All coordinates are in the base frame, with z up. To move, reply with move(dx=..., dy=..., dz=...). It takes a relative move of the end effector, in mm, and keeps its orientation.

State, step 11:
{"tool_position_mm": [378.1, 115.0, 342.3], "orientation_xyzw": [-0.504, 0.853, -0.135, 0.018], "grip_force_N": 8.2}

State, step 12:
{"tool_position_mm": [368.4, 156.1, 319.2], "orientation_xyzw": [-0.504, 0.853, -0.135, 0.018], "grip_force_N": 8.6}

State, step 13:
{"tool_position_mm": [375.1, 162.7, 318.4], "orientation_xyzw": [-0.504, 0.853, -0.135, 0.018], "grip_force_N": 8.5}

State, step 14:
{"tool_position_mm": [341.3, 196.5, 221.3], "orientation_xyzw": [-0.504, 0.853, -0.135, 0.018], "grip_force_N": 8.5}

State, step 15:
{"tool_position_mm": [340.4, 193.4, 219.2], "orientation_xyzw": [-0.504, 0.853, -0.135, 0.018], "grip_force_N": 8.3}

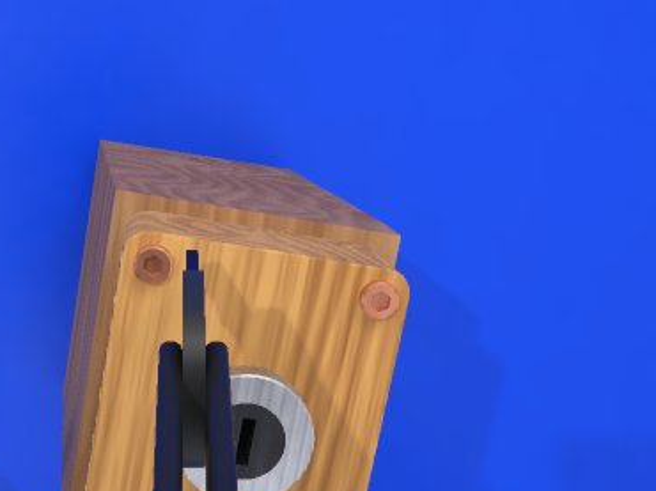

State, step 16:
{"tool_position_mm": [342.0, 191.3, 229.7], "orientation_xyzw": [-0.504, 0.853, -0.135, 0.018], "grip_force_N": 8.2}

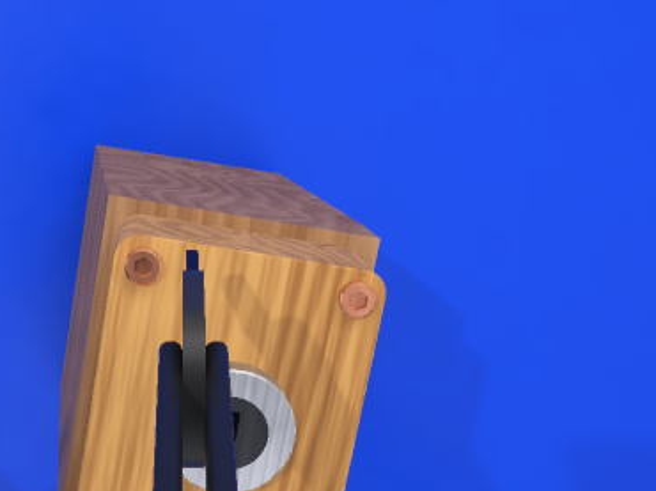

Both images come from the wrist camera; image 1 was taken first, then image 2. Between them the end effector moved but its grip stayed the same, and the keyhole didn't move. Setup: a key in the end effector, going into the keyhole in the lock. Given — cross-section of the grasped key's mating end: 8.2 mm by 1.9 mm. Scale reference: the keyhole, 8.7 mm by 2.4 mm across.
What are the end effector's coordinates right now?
[342.0, 191.3, 229.7]

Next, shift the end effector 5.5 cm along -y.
move(dx=0.0, dy=-55.0, dz=0.0)

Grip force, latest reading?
8.2 N
